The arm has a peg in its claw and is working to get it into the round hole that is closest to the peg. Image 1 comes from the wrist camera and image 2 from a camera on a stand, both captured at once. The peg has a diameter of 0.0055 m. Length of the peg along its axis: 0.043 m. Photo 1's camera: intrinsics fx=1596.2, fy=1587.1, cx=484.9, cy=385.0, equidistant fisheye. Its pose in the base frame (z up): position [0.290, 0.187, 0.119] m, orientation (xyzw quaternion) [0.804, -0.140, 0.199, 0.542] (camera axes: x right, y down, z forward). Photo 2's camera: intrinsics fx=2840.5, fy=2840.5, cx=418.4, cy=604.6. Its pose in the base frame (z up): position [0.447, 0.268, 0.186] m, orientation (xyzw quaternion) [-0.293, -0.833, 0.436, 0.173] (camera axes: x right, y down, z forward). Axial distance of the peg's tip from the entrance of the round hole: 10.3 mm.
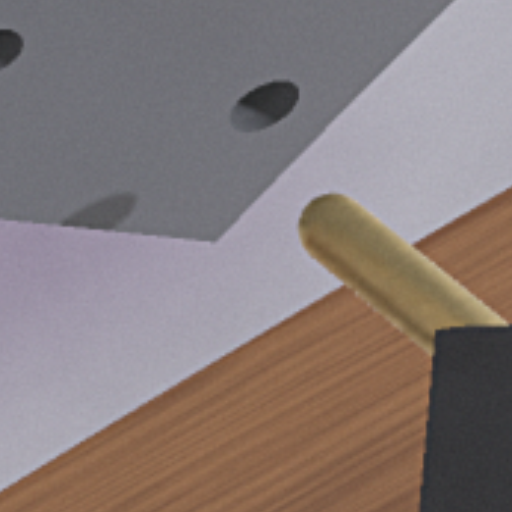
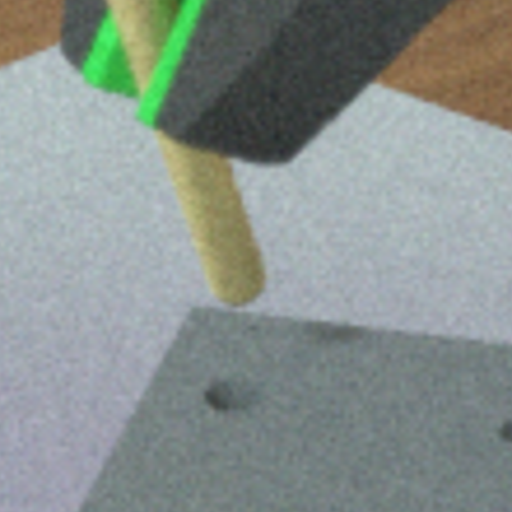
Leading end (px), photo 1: (308, 208)
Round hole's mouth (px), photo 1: (264, 106)
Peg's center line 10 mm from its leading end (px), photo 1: (401, 284)
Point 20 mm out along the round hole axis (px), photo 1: (374, 303)
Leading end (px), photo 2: (244, 297)
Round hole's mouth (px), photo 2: (236, 396)
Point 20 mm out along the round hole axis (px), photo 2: (235, 206)
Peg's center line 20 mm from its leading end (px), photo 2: (186, 131)
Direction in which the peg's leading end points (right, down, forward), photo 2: [0.21, 0.66, 0.72]
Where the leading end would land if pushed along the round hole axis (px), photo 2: (244, 394)
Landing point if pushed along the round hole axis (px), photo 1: (254, 110)
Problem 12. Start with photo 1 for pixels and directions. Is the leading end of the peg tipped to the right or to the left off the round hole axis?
Left
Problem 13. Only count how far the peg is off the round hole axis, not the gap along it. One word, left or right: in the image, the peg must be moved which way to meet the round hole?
right
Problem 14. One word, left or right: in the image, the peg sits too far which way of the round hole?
left
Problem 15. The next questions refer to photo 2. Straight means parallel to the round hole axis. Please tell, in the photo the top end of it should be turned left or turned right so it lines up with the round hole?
right
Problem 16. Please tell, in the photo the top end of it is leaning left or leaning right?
left
